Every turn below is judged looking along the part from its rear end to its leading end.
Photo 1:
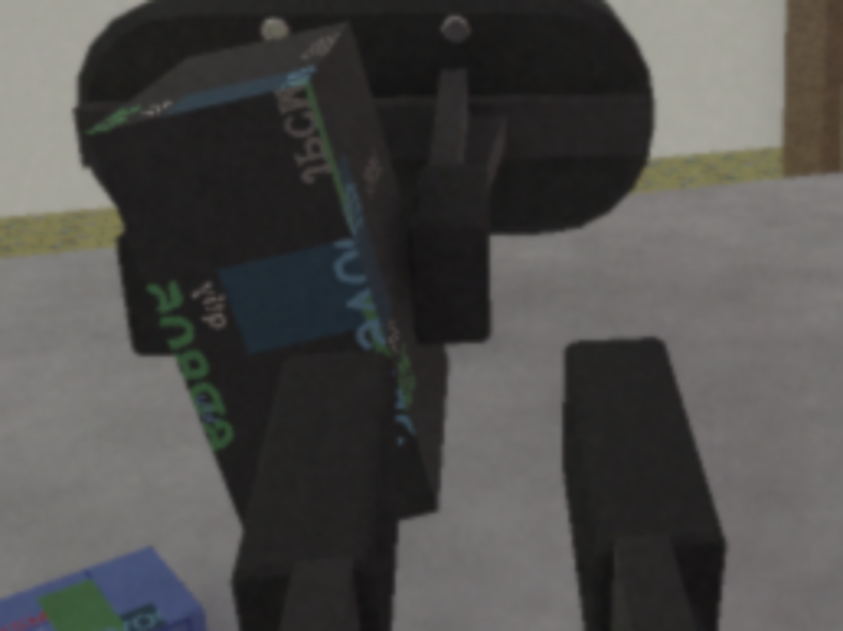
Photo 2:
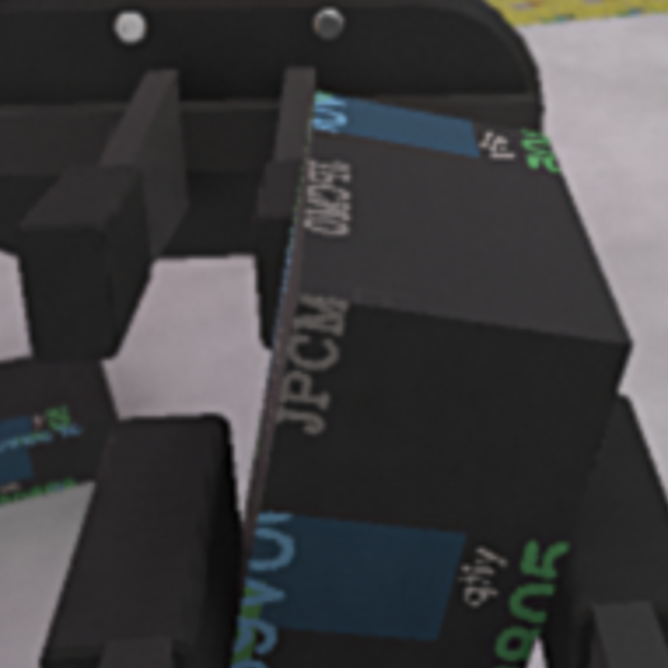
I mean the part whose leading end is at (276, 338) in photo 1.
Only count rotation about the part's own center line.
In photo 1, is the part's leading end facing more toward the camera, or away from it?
toward

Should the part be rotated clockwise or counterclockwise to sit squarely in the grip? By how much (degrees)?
counterclockwise, 12 degrees
